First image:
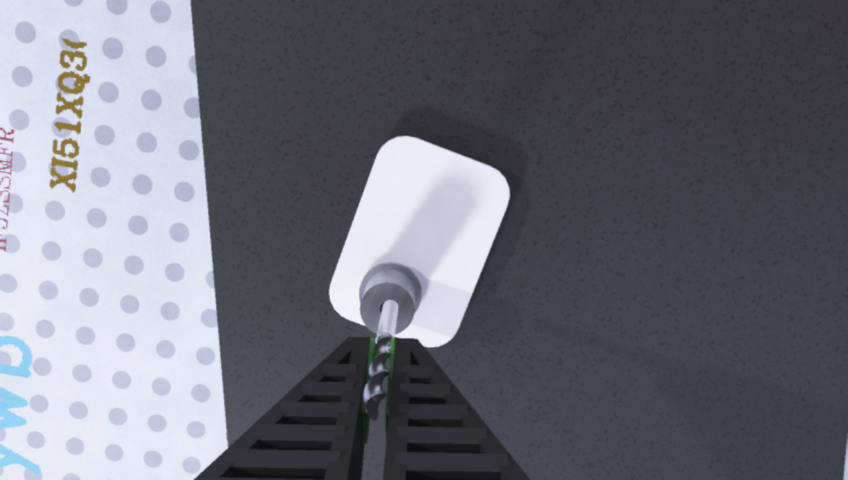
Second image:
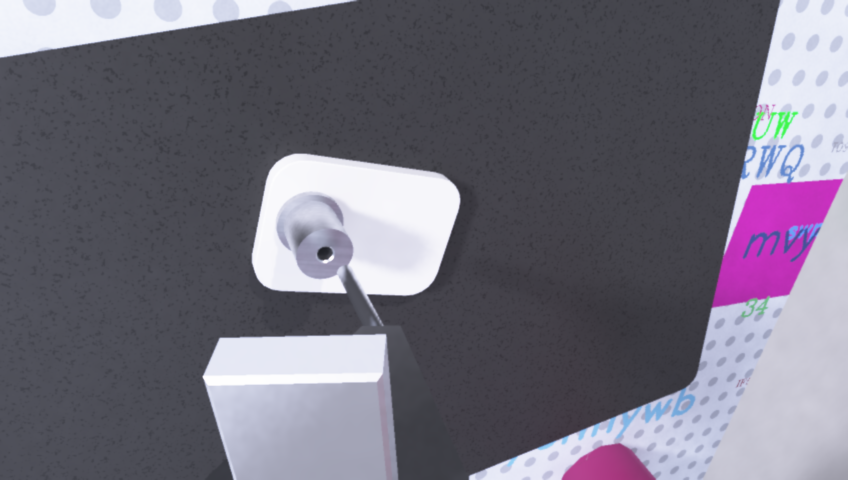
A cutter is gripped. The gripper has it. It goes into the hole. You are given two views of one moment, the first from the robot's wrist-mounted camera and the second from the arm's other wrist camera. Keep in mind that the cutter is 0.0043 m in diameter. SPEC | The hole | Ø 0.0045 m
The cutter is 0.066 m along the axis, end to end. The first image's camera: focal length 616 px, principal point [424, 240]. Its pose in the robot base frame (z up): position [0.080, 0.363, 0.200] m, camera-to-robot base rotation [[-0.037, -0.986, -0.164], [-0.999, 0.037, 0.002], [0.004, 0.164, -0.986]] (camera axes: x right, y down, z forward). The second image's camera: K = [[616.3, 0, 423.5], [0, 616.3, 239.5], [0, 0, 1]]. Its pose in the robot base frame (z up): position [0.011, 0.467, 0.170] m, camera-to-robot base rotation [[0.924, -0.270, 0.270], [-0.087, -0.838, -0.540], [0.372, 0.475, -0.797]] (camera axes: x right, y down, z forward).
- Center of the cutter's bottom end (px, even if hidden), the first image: [390, 306]
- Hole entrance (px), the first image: [387, 309]
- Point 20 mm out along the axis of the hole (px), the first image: [382, 330]
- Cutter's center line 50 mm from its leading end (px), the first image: [378, 374]
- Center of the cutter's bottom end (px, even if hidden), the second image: [344, 271]
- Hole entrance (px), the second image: [325, 254]
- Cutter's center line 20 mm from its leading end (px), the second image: [366, 313]
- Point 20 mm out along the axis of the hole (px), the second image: [344, 293]
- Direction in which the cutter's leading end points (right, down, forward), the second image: [-0.37, -0.48, 0.80]
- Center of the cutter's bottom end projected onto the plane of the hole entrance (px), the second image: [336, 256]
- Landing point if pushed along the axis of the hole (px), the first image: [392, 299]
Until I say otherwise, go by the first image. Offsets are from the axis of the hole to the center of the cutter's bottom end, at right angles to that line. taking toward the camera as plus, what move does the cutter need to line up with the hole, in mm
-3.3 mm
